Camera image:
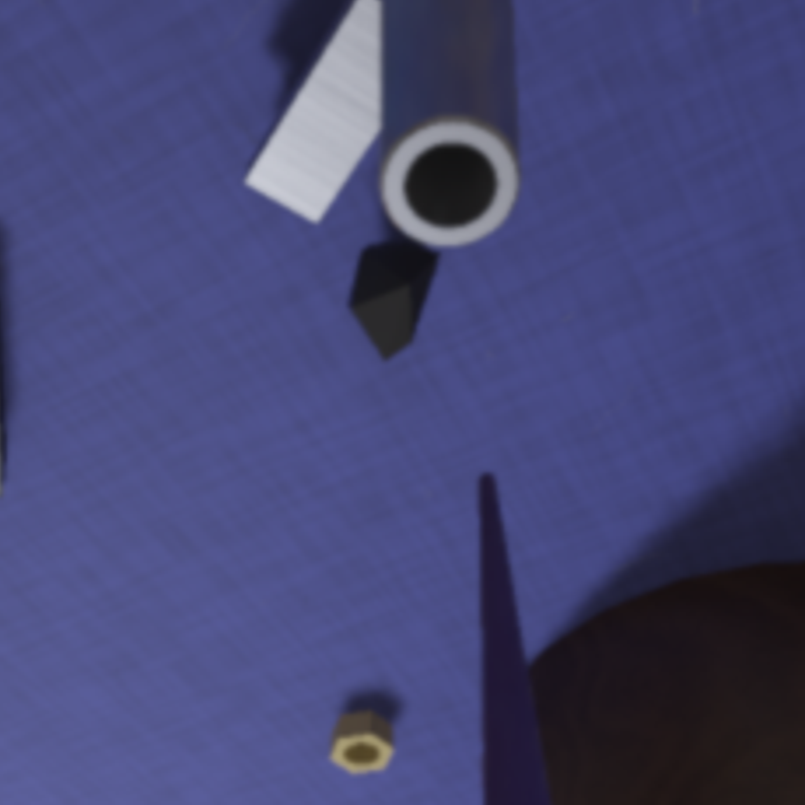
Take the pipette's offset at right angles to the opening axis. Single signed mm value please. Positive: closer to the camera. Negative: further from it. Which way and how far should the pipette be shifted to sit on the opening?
-3.0
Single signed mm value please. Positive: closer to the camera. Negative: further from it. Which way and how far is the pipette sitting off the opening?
3.0
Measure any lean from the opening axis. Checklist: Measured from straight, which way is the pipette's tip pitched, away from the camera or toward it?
The tip is pitched 3° toward the camera.
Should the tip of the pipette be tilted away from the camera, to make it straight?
Yes
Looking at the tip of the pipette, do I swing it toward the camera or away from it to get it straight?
Away
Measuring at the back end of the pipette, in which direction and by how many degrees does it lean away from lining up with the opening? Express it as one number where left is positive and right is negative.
-3°
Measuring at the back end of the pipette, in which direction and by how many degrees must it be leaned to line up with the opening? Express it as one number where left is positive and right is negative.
+3°
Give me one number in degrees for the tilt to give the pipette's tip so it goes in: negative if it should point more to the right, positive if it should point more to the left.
-3°
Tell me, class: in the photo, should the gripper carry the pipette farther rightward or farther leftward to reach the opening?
It should carry it farther leftward.
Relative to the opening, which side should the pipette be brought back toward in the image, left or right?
Left
